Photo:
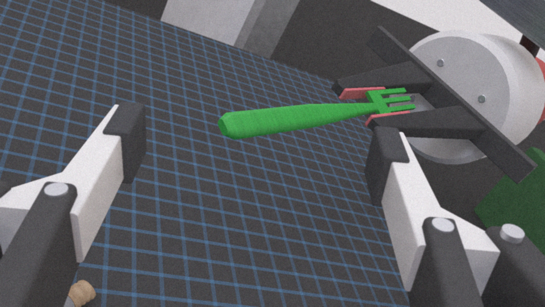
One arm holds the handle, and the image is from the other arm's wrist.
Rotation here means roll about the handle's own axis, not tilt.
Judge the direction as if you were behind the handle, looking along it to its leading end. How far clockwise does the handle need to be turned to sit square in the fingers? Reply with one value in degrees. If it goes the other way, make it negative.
+16
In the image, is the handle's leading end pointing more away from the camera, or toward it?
toward
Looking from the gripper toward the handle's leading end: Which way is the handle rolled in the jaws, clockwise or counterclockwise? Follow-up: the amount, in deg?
counterclockwise, 16°
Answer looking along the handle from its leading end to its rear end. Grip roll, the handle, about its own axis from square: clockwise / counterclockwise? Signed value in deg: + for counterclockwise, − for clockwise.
-16
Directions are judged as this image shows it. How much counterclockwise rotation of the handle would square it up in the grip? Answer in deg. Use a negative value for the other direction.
+16
